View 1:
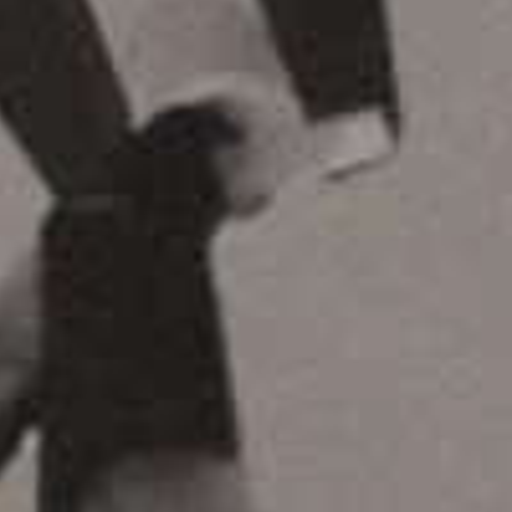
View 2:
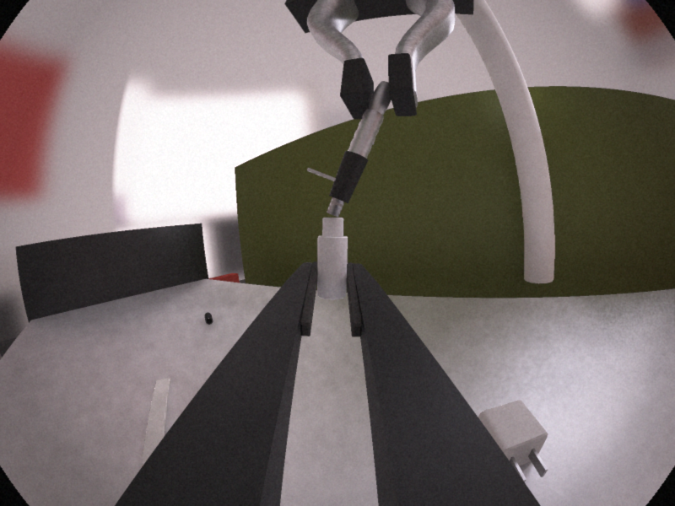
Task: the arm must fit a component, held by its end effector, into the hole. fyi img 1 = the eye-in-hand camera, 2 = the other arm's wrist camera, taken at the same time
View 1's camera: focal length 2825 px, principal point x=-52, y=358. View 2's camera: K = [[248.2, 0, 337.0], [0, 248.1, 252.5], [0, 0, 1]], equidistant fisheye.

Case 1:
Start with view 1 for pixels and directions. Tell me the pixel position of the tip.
x=219, y=128
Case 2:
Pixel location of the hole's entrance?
x=237, y=186
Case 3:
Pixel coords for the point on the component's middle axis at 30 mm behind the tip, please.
x=45, y=333
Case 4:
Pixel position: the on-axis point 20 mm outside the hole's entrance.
x=275, y=307
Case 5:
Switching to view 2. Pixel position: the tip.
x=332, y=214
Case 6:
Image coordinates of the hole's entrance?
x=333, y=217
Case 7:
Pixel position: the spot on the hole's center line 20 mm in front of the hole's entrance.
x=334, y=159
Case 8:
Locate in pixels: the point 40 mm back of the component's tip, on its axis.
x=378, y=105
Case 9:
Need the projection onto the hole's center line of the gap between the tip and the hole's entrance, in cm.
0.08 cm
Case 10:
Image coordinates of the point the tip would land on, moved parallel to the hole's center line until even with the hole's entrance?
x=332, y=217
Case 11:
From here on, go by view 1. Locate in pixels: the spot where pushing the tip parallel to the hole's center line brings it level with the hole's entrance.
x=218, y=123
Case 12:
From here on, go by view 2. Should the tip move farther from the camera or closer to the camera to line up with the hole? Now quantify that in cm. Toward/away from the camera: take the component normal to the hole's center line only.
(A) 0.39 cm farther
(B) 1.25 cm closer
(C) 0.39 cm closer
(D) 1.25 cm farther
A
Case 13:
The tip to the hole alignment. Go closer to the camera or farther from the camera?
farther
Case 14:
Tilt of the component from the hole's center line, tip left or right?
left
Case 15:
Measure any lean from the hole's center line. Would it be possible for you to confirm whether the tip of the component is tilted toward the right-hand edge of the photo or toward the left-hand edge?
It is tilted toward the left-hand edge.
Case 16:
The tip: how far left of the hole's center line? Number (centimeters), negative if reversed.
0.03
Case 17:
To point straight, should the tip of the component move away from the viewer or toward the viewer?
toward
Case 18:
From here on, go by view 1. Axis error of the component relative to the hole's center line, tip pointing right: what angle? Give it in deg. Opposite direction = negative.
21
